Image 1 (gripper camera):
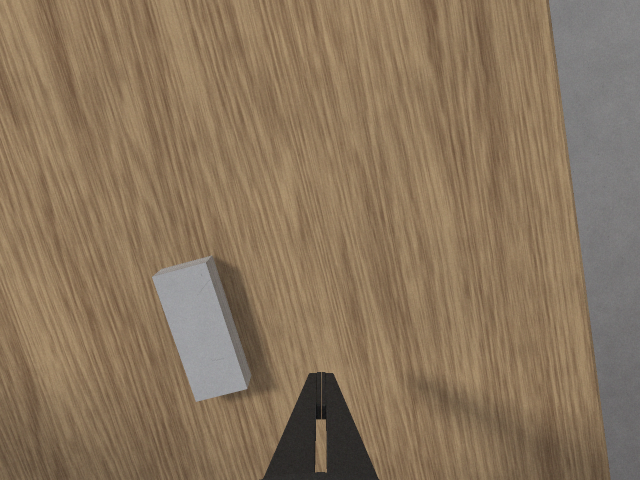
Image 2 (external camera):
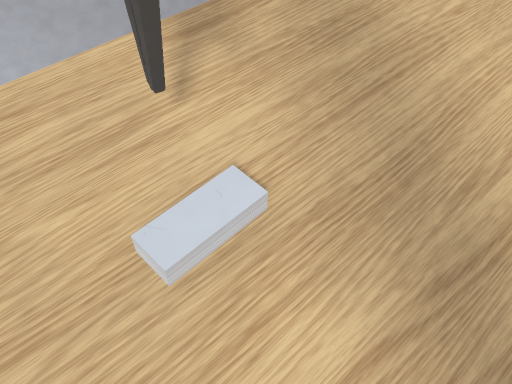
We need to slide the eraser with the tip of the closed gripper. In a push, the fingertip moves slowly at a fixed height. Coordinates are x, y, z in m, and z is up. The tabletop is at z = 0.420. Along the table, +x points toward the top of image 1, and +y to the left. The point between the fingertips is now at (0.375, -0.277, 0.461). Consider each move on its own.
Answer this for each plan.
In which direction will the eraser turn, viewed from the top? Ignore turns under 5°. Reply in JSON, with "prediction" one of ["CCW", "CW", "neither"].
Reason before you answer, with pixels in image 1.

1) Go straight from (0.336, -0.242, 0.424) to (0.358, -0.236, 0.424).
Center of mass: (204, 328)
Path: (237, 423) to (220, 373)
The line of the push goes through the center of mass.
That leaves almost no lever to turn it.
Answer: {"prediction": "neither"}

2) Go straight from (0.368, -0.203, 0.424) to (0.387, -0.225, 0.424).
Center of mass: (204, 328)
Path: (140, 351) to (190, 307)
Looking along the push, its line passes 0.010 m left of the center of mass.
Pushing on the left turns it clockwise.
Answer: {"prediction": "CW"}

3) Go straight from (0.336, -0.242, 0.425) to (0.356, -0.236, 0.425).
Center of mass: (204, 328)
Path: (236, 424) to (221, 379)
The line of the push goes through the center of mass.
That leaves almost no lever to turn it.
Answer: {"prediction": "neither"}

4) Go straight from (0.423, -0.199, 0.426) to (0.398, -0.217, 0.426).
Center of mass: (204, 328)
Path: (116, 218) to (167, 283)
The line of the push goes through the center of mass.
That leaves almost no lever to turn it.
Answer: {"prediction": "neither"}

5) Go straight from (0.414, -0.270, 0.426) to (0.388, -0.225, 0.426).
Center of mass: (204, 328)
Path: (302, 241) to (190, 306)
Looking along the push, its line passes 0.011 m right of the center of mass.
Pushing on the right turns it counterclockwise.
Answer: {"prediction": "CCW"}

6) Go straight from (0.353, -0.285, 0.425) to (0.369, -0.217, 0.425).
Center of mass: (204, 328)
Path: (339, 386) to (172, 350)
Looking along the push, its line passes 0.012 m left of the center of mass.
Pushing on the left turns it clockwise.
Answer: {"prediction": "CW"}

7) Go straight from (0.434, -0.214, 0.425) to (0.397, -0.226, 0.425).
Center of mass: (204, 328)
Path: (156, 189) to (192, 283)
Looking along the push, its line passes 0.002 m left of the center of mass.
That leaves almost no lever to turn it.
Answer: {"prediction": "neither"}

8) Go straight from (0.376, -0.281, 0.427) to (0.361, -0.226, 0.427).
Center of mass: (204, 328)
Path: (329, 335) to (195, 370)
Looking along the push, its line passes 0.016 m left of the center of mass.
Pushing on the left turns it clockwise.
Answer: {"prediction": "CW"}
